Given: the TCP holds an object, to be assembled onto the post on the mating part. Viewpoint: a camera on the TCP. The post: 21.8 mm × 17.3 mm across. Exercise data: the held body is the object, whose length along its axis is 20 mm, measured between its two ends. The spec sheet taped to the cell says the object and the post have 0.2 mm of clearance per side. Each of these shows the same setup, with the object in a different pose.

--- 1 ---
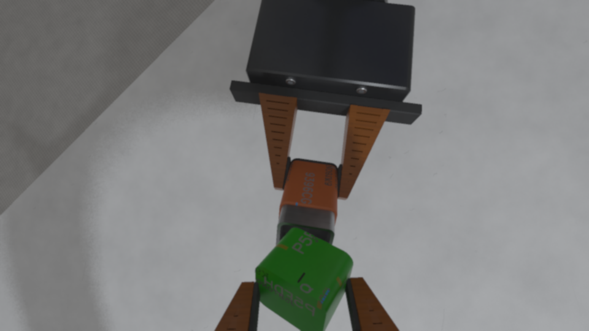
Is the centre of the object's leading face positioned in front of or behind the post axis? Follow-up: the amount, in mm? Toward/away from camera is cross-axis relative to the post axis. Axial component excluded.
0.2 mm behind
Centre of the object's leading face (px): [318, 258]
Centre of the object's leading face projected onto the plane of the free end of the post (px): [319, 243]
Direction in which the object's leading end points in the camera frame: [0.54, -0.43, 0.73]

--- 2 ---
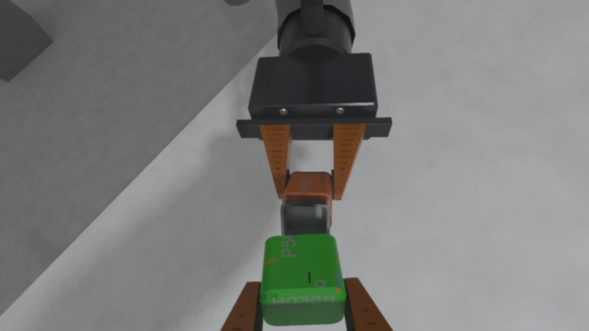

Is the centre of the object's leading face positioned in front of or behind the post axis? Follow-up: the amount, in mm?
1.9 mm behind
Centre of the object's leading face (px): [300, 253]
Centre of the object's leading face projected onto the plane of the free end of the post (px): [305, 226]
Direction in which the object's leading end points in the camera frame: [-0.02, -0.55, 0.83]

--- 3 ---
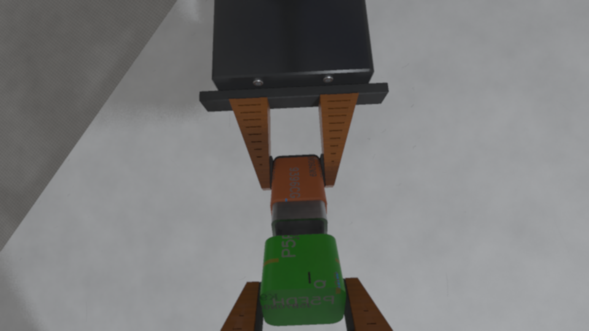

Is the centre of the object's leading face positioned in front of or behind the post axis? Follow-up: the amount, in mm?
0.1 mm behind
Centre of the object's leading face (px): [300, 253]
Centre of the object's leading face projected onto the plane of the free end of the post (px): [299, 234]
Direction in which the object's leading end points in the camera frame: [-0.02, -0.56, 0.83]

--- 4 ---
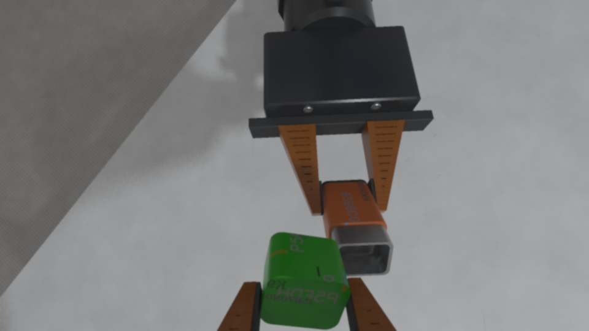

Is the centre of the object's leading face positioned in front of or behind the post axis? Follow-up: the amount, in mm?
7.7 mm in front
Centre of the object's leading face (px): [300, 257]
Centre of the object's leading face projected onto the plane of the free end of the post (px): [300, 254]
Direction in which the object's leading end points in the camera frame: [-0.04, -0.41, 0.91]

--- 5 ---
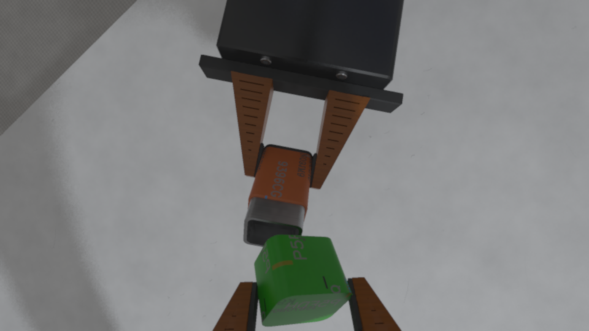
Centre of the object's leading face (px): [292, 252]
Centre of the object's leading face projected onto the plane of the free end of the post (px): [294, 238]
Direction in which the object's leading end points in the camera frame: [-0.23, -0.66, 0.72]

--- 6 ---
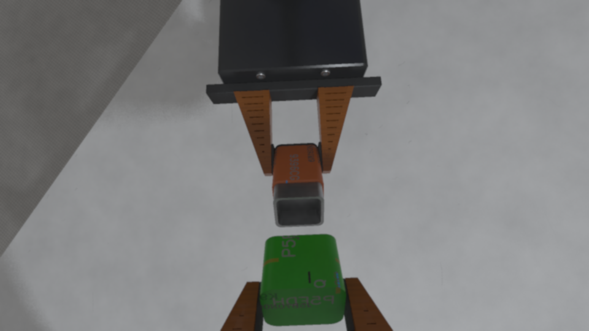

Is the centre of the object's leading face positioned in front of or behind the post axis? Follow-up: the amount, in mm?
0.0 mm
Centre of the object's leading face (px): [300, 253]
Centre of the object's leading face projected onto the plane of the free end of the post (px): [299, 212]
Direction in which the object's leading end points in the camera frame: [-0.02, -0.55, 0.83]

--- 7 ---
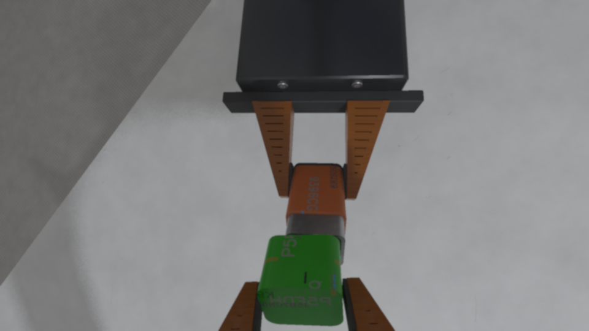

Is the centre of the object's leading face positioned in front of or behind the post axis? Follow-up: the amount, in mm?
0.3 mm behind
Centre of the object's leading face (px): [305, 253]
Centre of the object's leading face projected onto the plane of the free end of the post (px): [305, 250]
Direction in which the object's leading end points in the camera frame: [0.09, -0.56, 0.82]

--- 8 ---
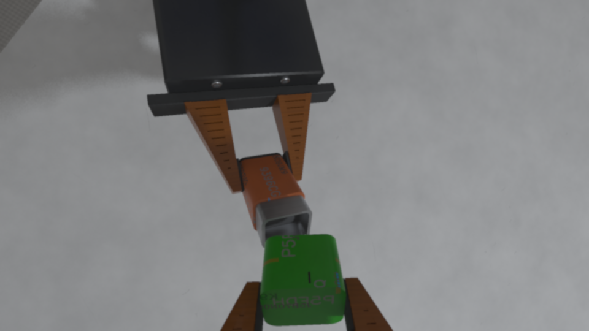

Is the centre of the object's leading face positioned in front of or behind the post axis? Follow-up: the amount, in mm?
3.2 mm in front
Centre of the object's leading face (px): [300, 253]
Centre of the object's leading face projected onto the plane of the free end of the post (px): [287, 224]
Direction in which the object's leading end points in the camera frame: [-0.02, -0.55, 0.83]
